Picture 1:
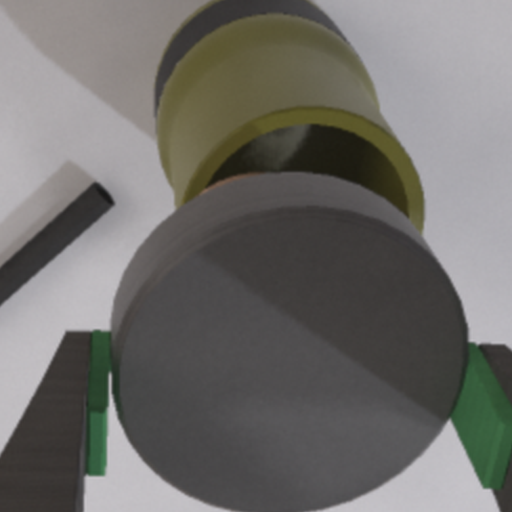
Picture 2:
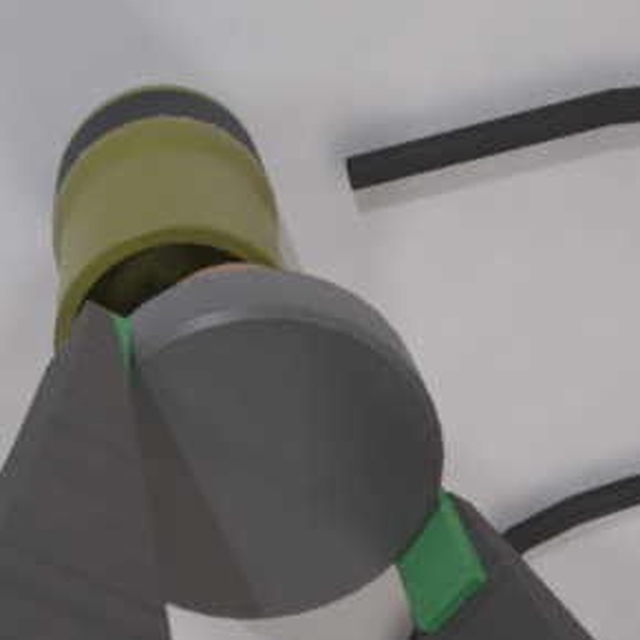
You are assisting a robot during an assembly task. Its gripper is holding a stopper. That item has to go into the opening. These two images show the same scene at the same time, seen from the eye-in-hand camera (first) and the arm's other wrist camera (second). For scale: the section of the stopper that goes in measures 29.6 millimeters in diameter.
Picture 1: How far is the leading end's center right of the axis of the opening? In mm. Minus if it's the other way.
-7.5
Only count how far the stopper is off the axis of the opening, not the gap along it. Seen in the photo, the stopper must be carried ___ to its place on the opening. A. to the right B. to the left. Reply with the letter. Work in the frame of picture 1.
A
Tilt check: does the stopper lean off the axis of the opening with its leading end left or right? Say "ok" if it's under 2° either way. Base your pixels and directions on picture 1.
ok
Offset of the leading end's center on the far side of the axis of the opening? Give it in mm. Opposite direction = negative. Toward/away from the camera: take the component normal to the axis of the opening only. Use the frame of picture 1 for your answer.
1.4
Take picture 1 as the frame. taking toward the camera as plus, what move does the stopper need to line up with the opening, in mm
+1.4 mm
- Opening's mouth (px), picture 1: (300, 228)
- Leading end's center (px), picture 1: (253, 257)
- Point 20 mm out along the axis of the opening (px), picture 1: (322, 290)
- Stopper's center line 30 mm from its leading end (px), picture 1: (284, 361)
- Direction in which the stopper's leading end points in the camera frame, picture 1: [0.00, -0.52, 0.86]
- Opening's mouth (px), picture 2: (178, 345)
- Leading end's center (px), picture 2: (234, 349)
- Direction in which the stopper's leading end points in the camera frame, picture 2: [0.05, -0.51, 0.86]
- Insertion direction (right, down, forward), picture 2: [0.03, -0.52, 0.85]
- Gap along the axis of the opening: 1.8 mm
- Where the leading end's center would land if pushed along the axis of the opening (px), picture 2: (233, 344)
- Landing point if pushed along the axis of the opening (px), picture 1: (252, 252)
